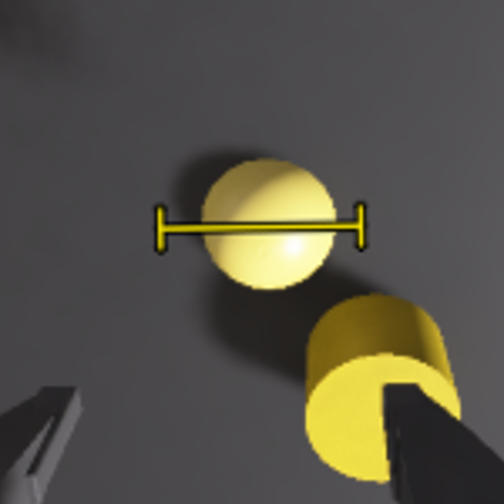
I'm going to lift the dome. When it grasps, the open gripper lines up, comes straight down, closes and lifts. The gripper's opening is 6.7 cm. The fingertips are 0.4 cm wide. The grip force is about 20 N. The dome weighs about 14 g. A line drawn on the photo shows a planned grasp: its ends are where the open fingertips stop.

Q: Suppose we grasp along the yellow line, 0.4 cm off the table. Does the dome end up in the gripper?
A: Yes.
